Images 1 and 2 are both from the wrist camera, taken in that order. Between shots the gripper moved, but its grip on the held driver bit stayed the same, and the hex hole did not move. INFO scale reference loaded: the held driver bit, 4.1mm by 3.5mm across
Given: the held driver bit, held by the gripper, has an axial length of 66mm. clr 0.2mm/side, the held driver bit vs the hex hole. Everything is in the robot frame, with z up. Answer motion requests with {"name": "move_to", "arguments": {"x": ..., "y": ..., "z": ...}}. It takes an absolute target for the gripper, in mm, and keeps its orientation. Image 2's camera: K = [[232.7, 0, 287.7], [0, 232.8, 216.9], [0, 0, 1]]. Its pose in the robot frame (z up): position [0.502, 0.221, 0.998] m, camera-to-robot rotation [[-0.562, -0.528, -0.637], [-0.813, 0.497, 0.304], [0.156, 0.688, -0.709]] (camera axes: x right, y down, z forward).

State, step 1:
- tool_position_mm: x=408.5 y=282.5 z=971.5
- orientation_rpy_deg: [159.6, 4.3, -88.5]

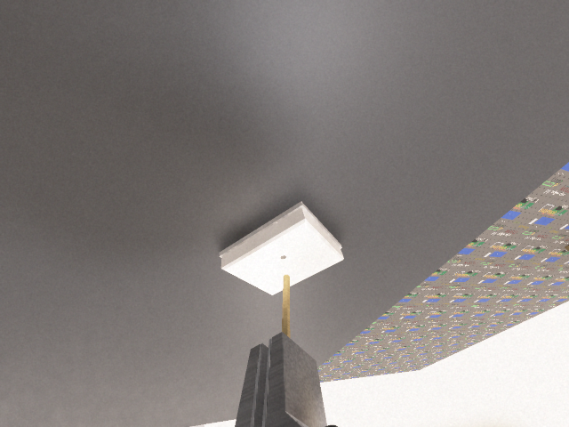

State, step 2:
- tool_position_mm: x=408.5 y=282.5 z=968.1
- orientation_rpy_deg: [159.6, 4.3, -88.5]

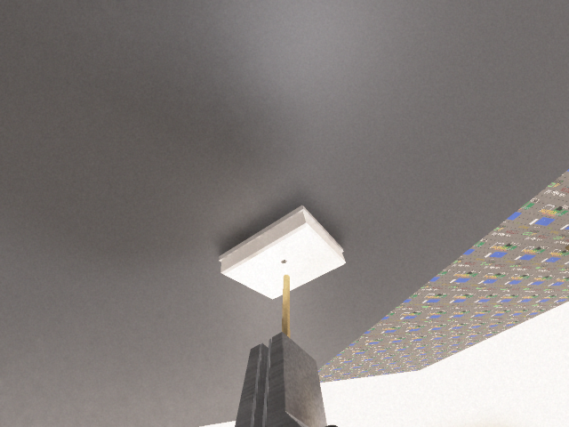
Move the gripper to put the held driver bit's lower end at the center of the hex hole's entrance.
{"name": "move_to", "arguments": {"x": 411.5, "y": 280.8, "z": 959.2}}
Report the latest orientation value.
[159.6, 4.3, -88.5]
